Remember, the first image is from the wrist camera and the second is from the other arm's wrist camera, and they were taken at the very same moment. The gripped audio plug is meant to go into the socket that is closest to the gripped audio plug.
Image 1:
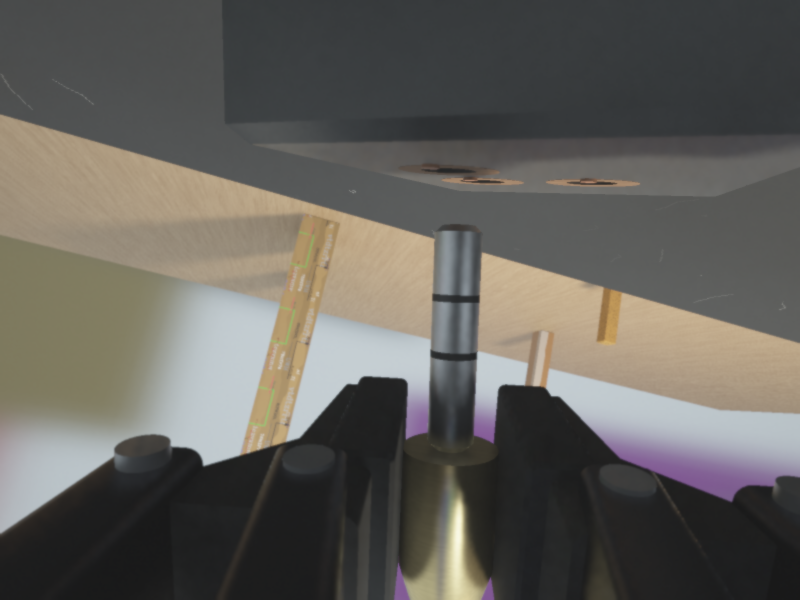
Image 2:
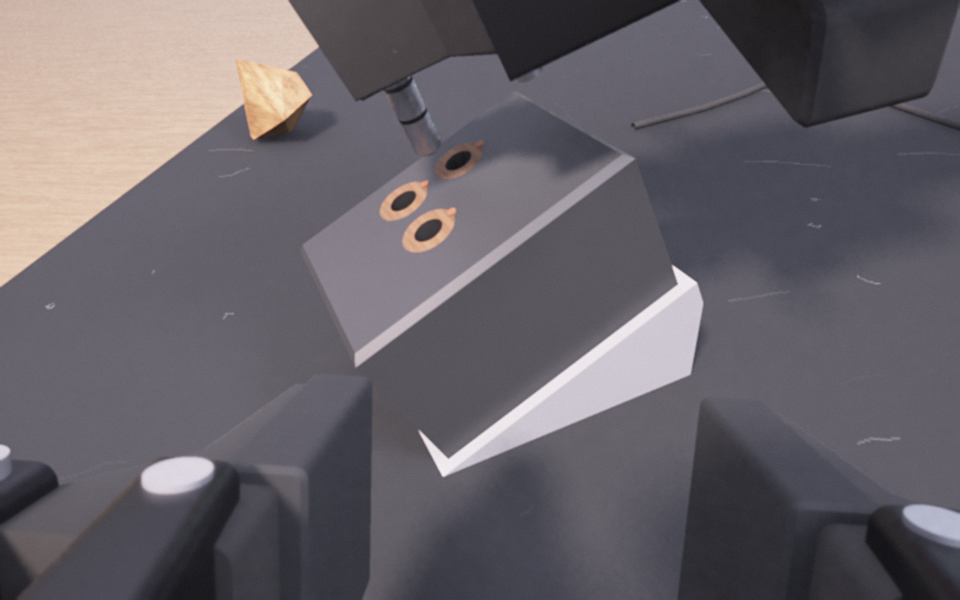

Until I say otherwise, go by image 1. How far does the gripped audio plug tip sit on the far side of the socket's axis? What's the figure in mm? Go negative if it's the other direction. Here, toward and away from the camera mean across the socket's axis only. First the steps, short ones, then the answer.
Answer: Image 1: tip at (458, 225), socket at (448, 170)
Image 2: tip at (429, 150), socket at (458, 160)
Let g be the gap along the axis, d the offset away from image 1's camera, and s the offset to the right in image 1
s ≈ 1.7 mm
In image 1 it looks 6.9 mm out along the axis: 1.0 g + 0.09 d = 6.9
In image 2 it looks -4.3 mm across the axis (right is positive): -0.99 d - 0.15 s = -4.3
Solving: g = 6.5 mm, d = 4.1 mm
=> 4.1
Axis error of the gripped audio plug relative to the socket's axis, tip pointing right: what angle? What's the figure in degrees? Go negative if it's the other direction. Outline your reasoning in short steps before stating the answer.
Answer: Tip at (458, 225)
50 mm back along its center line: (444, 585)
If it were straight, that would be at (437, 561)
The difference has a component of 7.4 px right
At about 6.9 px/mm, that's 7.4 / 6.9 = 1.1 mm
Its back end leans asin(1.1 / 50) = 1° that way, so its tip points left
=> -1
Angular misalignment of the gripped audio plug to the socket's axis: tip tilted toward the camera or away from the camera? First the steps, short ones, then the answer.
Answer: Tip at (458, 225)
50 mm back along its center line: (444, 585)
If it were straight, that would be at (437, 561)
The difference has a component of 24.6 px toward the camera
At about 4.79 px/mm, that's 24.6 / 4.79 = 5.1 mm
Its back end leans asin(5.1 / 50) = 6° that way, so its tip points away from the camera
=> Away
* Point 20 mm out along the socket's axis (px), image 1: (439, 330)
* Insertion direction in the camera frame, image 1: [0.05, -0.98, -0.19]
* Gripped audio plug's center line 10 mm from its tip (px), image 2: (411, 111)
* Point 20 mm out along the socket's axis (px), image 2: (415, 87)
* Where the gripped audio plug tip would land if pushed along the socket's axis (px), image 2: (443, 172)
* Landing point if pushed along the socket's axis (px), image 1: (462, 174)
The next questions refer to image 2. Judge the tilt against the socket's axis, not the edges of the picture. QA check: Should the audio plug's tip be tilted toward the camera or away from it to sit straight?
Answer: The tip should be tilted 2° toward the camera.
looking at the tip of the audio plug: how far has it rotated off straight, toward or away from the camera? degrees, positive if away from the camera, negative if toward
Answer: +2°
